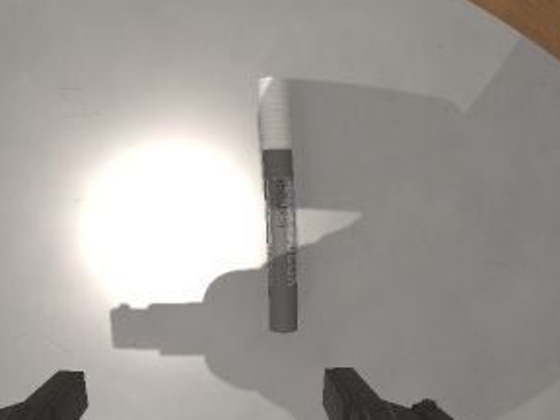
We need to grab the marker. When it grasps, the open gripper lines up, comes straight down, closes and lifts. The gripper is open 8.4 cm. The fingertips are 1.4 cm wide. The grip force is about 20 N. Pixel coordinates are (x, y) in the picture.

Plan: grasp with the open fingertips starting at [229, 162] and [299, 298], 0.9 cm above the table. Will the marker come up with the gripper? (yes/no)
no
